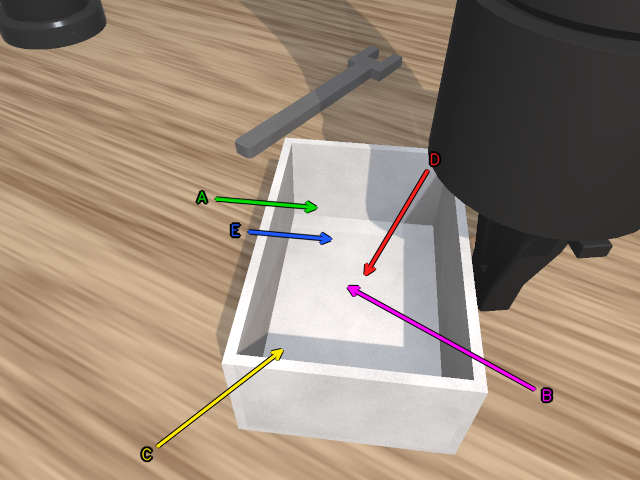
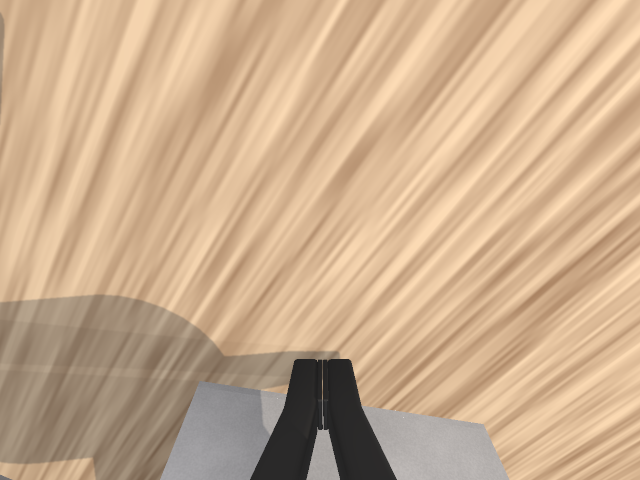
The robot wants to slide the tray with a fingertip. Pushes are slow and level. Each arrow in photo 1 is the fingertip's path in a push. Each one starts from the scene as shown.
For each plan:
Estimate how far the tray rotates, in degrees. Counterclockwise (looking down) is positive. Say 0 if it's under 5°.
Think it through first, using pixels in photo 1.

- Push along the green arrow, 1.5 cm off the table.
Center of mass: (358, 284)
Path: (216, 199) to (314, 207)
Looking along the push, its line passes 5.4 cm left of the center of mass.
Pushing on the left turns it clockwise.
Answer: -16

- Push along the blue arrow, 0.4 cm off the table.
Center of mass: (358, 284)
Path: (249, 231) to (329, 239)
Looking along the push, its line passes 4.2 cm left of the center of mass.
Pushing on the left turns it clockwise.
Answer: -21
